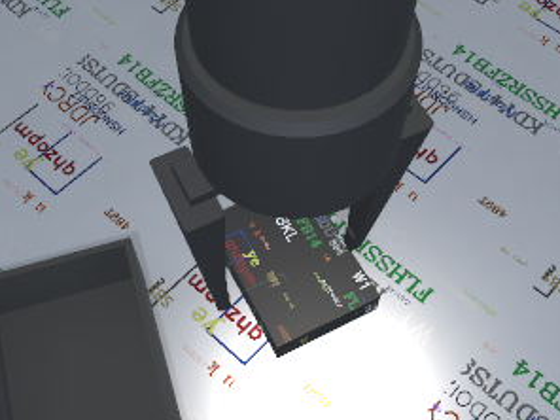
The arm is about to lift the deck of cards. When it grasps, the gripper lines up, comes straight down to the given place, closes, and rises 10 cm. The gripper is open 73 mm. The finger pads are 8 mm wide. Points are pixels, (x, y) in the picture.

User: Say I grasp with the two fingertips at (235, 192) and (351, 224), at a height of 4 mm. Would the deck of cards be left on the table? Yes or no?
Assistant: Yes
